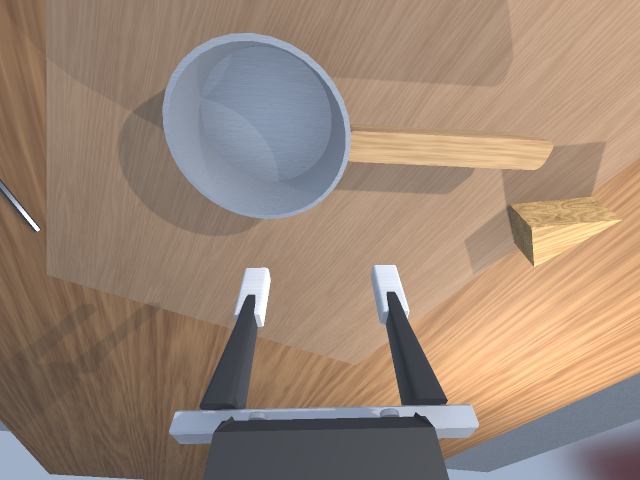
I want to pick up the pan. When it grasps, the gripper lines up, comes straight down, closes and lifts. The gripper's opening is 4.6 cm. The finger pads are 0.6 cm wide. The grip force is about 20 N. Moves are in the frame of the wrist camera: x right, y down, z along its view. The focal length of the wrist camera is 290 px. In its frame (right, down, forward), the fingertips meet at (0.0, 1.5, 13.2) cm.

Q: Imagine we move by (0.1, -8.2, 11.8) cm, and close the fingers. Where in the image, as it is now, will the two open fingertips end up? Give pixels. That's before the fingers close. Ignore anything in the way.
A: (294, 163) and (348, 162)

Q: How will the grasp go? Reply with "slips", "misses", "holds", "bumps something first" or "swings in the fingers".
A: swings in the fingers

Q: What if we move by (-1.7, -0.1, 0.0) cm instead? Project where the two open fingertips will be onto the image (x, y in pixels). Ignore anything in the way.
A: (231, 272) and (333, 269)

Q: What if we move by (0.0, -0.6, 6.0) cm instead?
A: (285, 254) and (355, 253)

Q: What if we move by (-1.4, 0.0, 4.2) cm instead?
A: (258, 265) and (335, 264)

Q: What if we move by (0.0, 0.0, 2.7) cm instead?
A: (278, 268) and (362, 266)
